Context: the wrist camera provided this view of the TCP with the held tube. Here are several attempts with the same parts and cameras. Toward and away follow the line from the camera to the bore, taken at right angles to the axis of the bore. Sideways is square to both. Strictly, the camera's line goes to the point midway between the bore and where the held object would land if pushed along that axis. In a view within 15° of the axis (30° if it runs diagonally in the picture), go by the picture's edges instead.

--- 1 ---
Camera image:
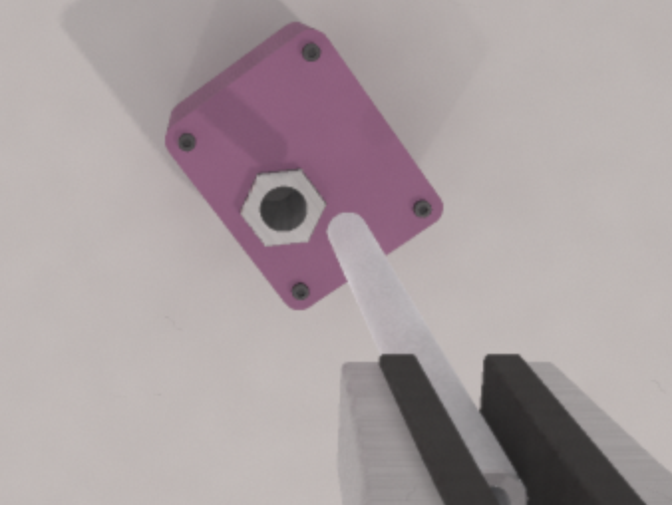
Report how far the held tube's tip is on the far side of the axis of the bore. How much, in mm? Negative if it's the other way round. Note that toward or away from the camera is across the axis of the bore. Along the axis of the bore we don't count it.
6.1

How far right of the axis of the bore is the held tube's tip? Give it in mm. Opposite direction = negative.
12.0
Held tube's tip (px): (347, 231)
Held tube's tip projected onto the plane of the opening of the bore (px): (335, 210)

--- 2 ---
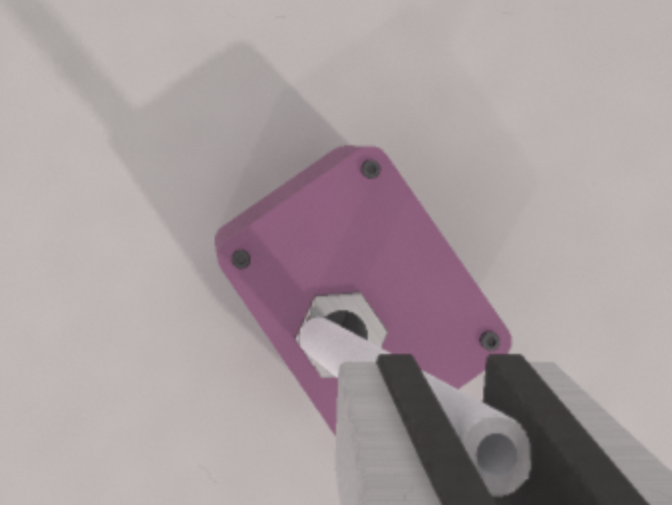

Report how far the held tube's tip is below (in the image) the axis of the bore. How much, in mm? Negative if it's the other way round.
-0.1

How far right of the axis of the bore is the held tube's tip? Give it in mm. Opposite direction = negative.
-6.0
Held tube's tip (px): (318, 337)
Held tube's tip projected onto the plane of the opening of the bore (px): (317, 335)

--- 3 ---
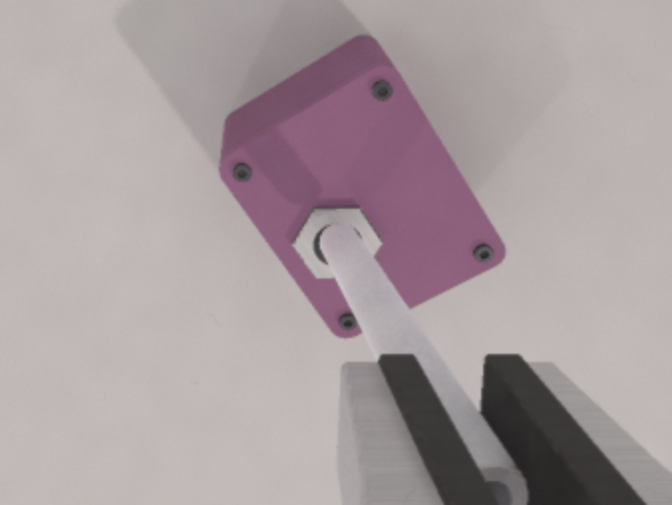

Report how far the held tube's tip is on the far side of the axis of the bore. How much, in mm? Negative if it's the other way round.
-5.0
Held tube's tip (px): (339, 241)
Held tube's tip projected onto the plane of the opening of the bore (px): (335, 227)

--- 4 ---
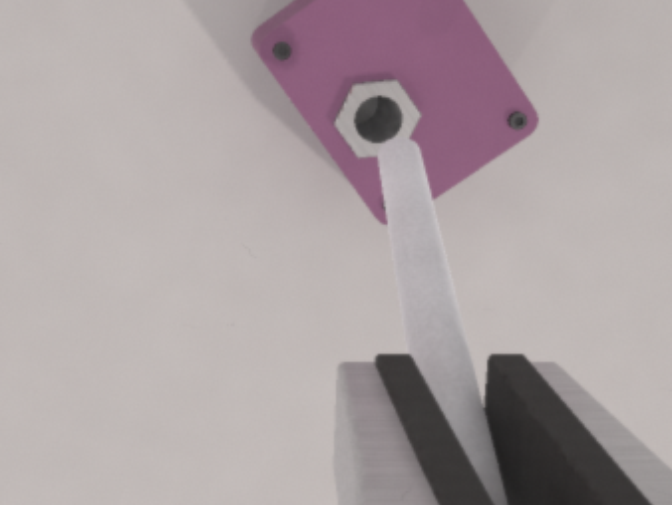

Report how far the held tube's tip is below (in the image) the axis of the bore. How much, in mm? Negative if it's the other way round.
3.7

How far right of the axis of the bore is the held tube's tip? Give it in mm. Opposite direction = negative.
-0.6
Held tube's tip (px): (398, 154)
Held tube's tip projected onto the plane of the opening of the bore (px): (375, 133)
